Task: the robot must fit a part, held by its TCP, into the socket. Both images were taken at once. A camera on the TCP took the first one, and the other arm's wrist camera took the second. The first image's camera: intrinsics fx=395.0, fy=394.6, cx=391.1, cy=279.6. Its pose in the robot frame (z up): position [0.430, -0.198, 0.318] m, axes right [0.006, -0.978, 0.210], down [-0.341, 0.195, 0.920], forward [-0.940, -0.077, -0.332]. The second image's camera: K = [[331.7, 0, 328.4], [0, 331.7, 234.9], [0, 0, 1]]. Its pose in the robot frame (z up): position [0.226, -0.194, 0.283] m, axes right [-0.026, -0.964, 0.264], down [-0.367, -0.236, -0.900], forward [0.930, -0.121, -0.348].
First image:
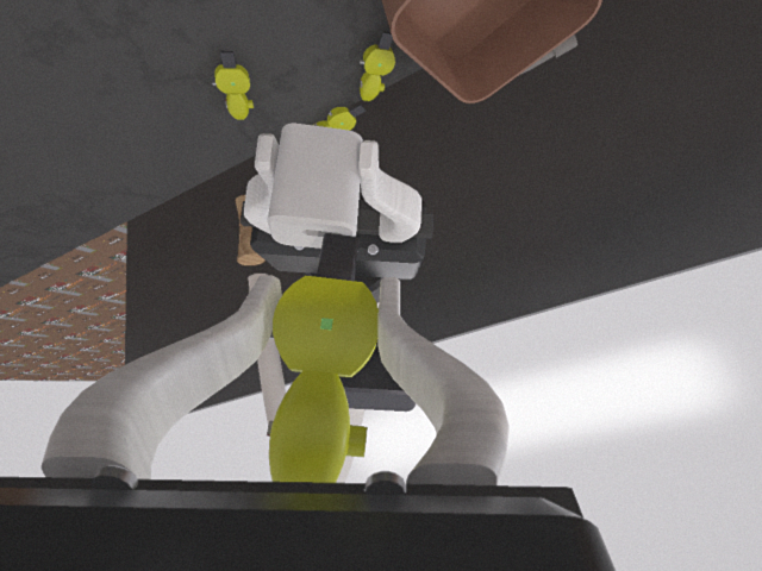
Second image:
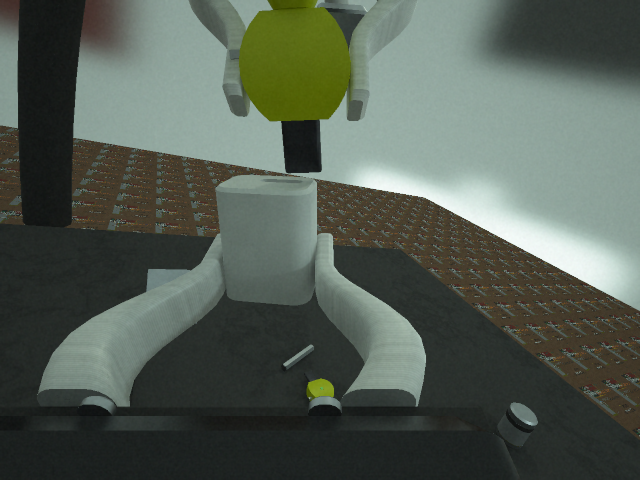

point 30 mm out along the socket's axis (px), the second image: [277, 64]
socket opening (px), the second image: [281, 180]
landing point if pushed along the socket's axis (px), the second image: [303, 179]
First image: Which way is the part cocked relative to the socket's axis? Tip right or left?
right
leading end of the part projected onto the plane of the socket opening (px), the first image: [342, 230]
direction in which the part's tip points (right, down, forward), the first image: [0.09, -0.94, 0.34]
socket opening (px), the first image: [323, 234]
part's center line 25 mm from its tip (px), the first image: [329, 317]
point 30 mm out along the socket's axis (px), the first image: [312, 329]
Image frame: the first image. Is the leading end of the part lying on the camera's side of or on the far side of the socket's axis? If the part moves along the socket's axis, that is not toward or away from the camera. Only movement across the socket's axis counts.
camera's side
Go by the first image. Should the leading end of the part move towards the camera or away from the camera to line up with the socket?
away
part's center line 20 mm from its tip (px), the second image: [298, 98]
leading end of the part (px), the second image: [303, 172]
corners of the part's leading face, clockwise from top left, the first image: [324, 232], [358, 236], [358, 240], [325, 236]
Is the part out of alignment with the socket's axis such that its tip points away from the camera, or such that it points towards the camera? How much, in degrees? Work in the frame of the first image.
1 deg towards
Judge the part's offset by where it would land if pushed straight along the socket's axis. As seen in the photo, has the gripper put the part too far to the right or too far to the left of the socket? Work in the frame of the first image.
It has put it too far to the right.
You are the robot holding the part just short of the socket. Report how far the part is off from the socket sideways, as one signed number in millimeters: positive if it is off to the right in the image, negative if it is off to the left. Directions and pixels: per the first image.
+5.6 mm
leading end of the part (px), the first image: [341, 236]
